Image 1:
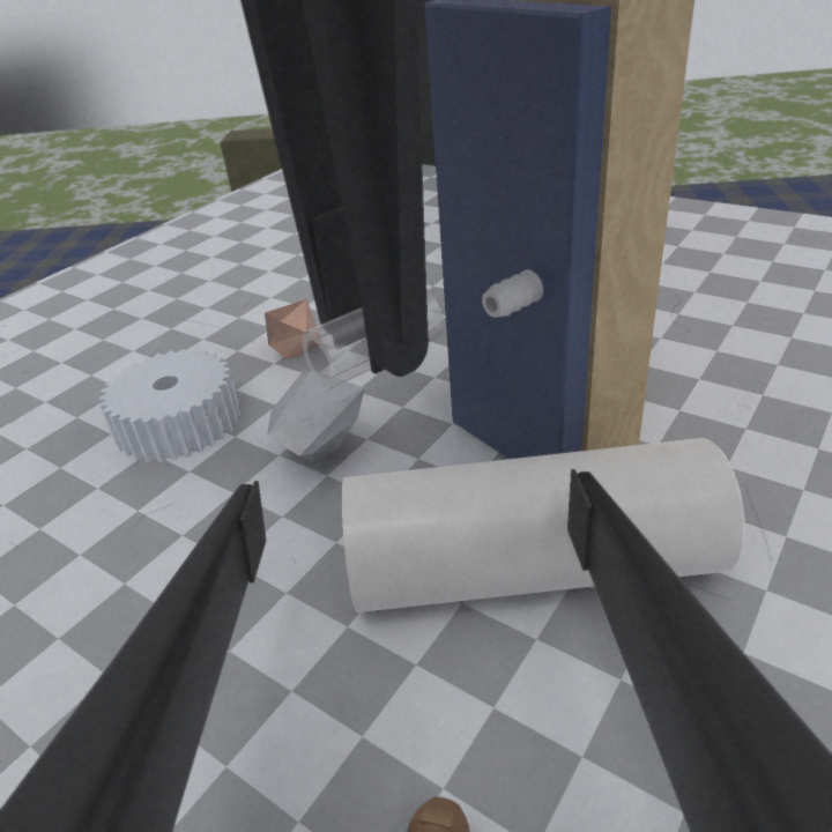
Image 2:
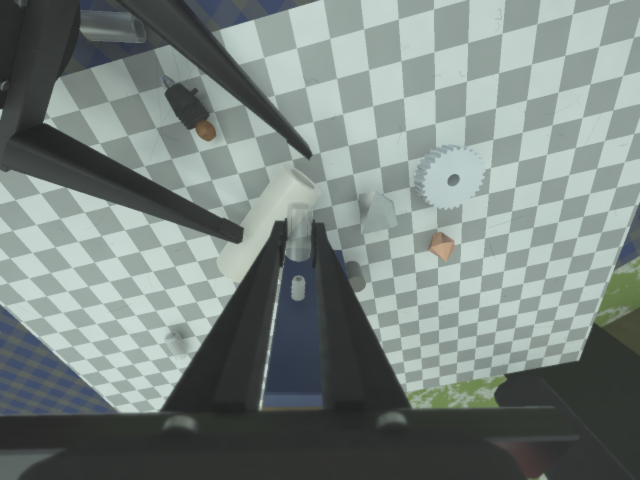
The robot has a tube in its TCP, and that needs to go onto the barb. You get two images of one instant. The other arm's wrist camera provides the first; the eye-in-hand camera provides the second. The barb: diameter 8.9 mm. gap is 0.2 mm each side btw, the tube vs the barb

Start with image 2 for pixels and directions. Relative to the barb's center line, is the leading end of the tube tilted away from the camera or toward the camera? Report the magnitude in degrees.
0 degrees
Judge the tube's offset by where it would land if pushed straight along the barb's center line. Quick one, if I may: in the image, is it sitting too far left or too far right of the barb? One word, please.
left
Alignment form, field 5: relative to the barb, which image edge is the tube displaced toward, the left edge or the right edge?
Left edge
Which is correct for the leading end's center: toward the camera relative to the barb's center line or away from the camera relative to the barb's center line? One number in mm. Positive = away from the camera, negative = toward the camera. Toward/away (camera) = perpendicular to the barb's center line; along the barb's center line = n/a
-7.0
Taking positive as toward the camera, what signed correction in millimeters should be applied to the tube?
-7.0 mm
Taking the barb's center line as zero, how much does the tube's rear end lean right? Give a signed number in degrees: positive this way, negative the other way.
0
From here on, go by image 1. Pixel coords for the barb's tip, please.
[491, 304]
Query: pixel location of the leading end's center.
[425, 311]
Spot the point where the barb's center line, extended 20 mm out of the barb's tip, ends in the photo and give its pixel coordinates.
[431, 333]
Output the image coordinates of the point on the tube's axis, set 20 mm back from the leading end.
[356, 343]
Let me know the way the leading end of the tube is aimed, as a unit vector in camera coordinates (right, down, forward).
[0.79, -0.41, 0.46]
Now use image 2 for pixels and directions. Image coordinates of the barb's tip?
[298, 278]
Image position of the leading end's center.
[298, 255]
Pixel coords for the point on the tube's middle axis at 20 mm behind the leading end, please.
[299, 223]
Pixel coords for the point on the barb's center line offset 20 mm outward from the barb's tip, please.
[299, 251]
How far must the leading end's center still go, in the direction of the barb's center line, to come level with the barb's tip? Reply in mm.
21.7 mm
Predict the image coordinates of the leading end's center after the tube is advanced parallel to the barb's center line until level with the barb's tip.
[297, 285]
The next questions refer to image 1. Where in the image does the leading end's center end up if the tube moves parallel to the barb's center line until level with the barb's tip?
[492, 281]
